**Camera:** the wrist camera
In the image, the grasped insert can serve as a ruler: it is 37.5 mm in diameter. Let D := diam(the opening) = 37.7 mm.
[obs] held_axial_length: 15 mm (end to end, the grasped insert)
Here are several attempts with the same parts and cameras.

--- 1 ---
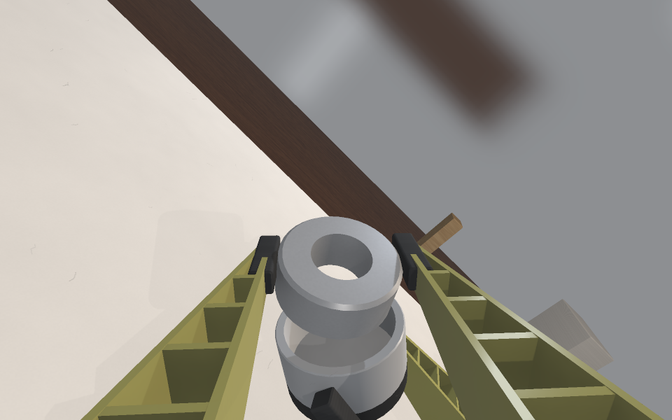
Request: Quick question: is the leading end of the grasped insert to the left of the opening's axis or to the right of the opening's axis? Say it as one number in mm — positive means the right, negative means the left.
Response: 0.0
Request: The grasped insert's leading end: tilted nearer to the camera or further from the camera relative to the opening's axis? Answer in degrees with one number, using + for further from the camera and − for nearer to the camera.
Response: 14
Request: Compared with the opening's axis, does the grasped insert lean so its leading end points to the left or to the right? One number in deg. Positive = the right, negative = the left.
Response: -15
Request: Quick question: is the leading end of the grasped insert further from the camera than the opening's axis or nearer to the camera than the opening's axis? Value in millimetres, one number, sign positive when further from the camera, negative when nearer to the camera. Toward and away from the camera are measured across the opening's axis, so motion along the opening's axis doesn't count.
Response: 0.0

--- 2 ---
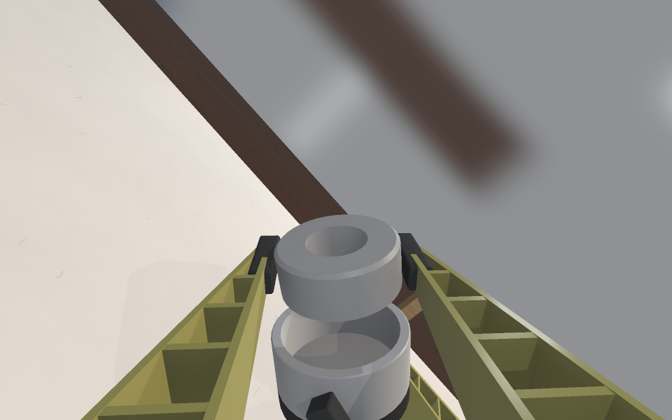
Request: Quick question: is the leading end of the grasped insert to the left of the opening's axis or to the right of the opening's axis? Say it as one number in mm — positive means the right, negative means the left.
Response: 1.1
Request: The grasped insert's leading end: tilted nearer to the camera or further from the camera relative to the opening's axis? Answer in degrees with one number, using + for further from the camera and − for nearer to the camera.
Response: 5
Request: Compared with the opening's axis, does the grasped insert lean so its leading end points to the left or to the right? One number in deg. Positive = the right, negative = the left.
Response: 3
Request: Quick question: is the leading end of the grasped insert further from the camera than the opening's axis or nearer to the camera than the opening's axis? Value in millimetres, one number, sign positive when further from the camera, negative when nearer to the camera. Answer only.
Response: 2.8

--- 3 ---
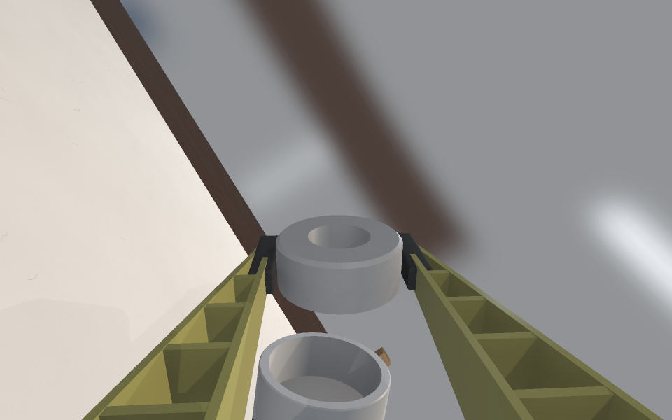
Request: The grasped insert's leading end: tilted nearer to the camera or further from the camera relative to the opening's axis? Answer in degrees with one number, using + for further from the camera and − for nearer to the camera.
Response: 11
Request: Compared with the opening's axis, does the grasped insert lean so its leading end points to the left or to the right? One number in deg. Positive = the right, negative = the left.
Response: 7
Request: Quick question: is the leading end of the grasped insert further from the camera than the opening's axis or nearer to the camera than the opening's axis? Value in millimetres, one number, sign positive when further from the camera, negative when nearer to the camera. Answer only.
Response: -4.0
